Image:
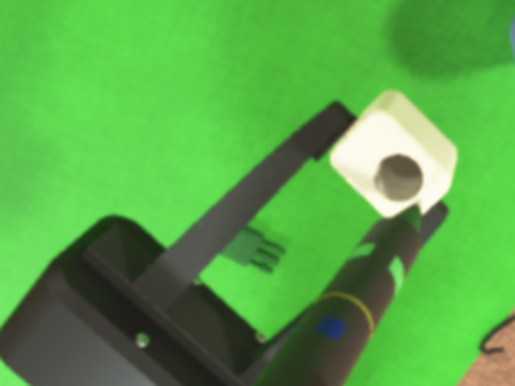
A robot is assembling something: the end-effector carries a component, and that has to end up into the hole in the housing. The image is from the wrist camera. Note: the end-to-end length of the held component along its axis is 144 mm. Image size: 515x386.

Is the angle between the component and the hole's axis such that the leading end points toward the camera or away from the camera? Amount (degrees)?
toward, 3 degrees

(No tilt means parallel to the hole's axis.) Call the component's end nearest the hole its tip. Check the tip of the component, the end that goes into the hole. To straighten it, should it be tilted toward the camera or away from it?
Away from it

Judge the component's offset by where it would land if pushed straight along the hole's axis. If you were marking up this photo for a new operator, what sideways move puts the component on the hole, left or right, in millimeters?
Left, 8.1 mm

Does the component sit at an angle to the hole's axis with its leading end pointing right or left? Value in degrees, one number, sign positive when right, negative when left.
5

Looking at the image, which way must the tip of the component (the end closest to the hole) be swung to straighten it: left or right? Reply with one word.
left

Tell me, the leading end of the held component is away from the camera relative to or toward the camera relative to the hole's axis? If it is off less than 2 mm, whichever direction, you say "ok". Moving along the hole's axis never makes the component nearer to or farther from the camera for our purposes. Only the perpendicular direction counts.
away

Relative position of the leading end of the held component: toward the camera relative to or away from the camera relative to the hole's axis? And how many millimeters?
away, 3.2 mm
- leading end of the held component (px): [420, 201]
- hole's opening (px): [398, 178]
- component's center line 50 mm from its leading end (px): [377, 267]
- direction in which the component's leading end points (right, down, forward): [0.28, -0.41, 0.87]
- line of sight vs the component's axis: 22 degrees
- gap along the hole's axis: 1.9 mm
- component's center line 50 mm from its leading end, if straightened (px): [399, 264]
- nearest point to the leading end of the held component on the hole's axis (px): [397, 180]
